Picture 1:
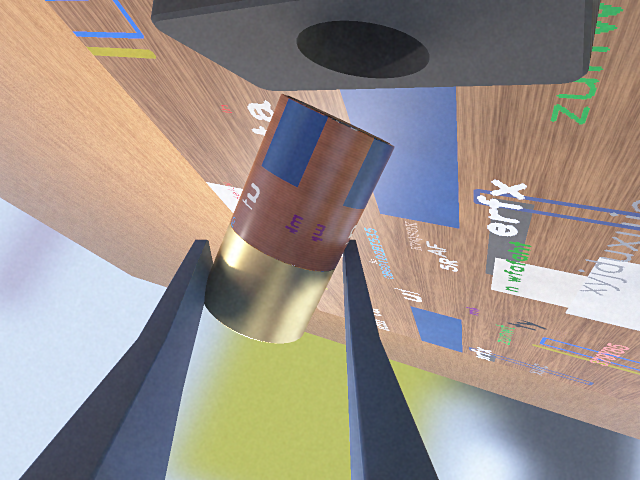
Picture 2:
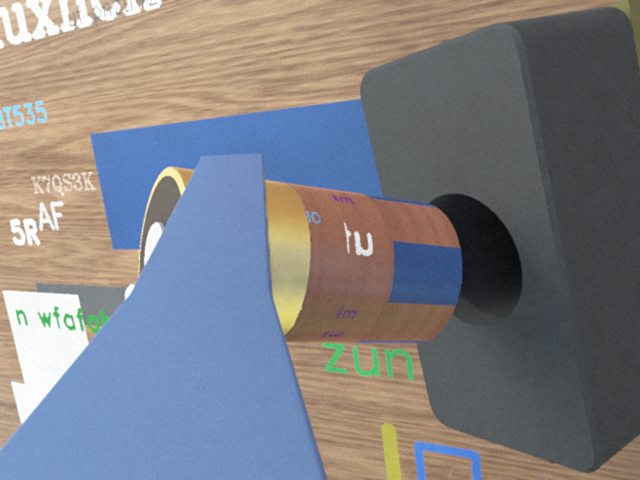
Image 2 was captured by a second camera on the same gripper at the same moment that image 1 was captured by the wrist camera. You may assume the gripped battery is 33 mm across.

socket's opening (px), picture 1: [362, 53]
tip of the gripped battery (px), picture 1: [339, 119]
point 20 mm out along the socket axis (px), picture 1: [350, 128]
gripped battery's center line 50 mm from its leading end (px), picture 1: [268, 279]
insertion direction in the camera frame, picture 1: [0.15, -0.99, -0.03]
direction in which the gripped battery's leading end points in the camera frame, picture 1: [0.41, -0.87, -0.27]
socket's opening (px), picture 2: [464, 260]
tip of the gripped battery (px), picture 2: [415, 272]
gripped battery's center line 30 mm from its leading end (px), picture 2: [303, 263]
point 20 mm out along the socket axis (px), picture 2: [406, 285]
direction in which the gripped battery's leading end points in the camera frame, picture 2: [0.88, 0.09, 0.48]
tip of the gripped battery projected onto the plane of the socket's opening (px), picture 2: [467, 250]
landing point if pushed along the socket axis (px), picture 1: [349, 51]
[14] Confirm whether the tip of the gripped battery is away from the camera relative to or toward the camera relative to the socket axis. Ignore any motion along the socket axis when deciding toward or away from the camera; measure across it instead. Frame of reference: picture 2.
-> toward
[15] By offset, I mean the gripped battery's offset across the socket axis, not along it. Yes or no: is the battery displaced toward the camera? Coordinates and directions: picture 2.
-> Yes
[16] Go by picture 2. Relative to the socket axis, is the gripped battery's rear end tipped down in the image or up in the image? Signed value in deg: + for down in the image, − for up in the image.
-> -21
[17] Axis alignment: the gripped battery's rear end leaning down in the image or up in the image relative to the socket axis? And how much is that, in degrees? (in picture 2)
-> up, 21°
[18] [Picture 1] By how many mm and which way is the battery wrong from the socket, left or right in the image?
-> 3 mm left
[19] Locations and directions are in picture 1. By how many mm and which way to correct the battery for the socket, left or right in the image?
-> 3 mm right
